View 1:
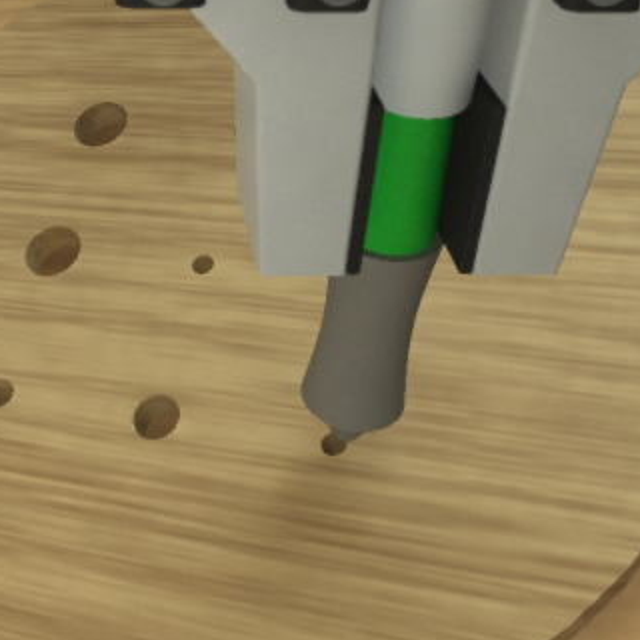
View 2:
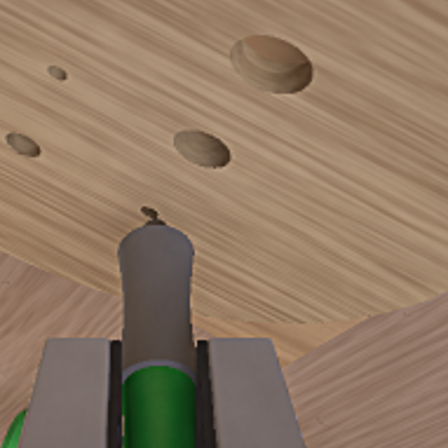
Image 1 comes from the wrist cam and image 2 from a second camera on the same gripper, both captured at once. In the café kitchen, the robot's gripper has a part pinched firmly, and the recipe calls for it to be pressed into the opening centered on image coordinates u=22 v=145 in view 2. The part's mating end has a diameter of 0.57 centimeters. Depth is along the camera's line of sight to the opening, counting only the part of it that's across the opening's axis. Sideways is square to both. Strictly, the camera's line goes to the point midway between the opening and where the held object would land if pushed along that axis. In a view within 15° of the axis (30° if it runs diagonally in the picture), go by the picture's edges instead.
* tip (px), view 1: (345, 429)
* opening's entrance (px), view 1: (155, 416)
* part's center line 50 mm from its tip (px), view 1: (419, 74)
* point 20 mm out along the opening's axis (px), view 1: (108, 345)
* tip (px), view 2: (155, 226)
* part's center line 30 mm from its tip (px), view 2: (158, 381)
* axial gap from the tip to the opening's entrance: 2.5 mm
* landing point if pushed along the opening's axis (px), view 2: (160, 214)
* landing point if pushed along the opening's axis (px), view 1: (348, 438)
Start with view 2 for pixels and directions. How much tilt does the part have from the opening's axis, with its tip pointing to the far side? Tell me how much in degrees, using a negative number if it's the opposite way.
22.3
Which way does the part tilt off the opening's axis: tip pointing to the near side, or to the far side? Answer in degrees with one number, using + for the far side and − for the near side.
22.3
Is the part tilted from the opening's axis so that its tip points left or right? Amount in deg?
left, 13.9 deg
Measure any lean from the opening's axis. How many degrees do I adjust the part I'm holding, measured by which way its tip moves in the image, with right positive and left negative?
13.9°
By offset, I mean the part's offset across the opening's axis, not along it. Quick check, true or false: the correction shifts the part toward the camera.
True
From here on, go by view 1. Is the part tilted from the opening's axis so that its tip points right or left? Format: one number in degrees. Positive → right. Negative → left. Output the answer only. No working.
-24.2
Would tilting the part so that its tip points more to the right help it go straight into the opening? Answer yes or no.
yes
